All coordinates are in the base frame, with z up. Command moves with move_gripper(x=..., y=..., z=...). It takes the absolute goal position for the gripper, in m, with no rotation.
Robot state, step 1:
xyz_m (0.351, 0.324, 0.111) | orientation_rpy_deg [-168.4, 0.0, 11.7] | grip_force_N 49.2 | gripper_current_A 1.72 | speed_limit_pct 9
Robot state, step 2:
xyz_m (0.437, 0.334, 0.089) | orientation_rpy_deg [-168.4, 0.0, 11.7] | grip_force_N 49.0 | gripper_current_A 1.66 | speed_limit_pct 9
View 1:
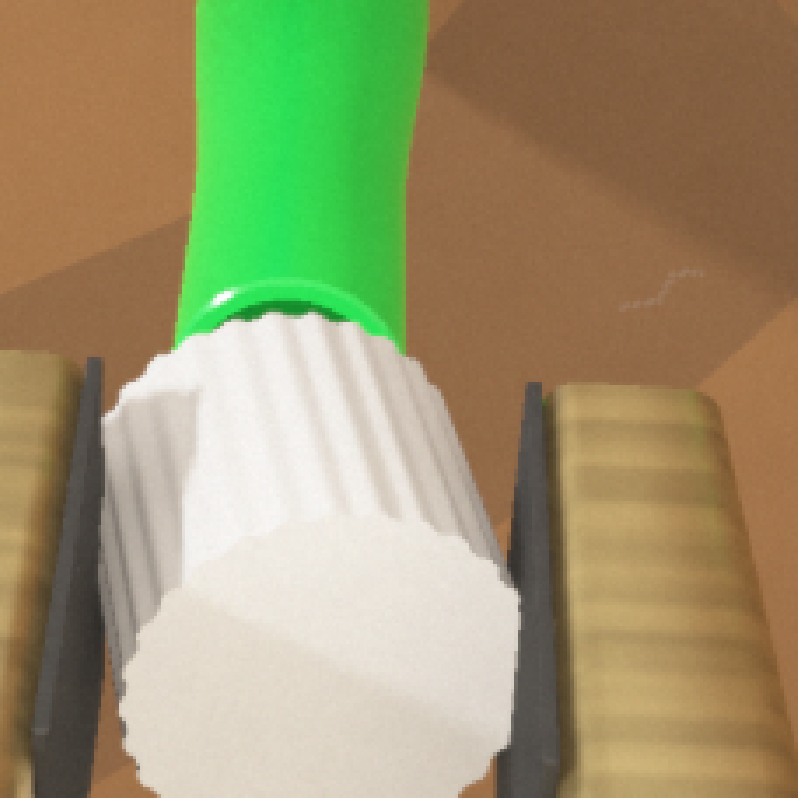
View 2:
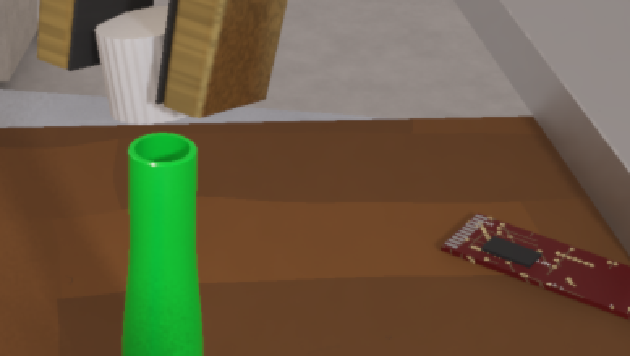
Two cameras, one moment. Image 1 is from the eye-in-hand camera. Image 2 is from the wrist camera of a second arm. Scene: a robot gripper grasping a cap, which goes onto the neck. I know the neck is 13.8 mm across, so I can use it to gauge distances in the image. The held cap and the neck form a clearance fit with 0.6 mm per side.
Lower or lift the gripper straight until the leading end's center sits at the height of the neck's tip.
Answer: move_gripper(x=0.437, y=0.334, z=0.079)
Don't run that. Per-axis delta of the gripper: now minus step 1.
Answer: (0.086, 0.010, -0.022)
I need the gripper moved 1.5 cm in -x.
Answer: move_gripper(x=0.422, y=0.334, z=0.089)
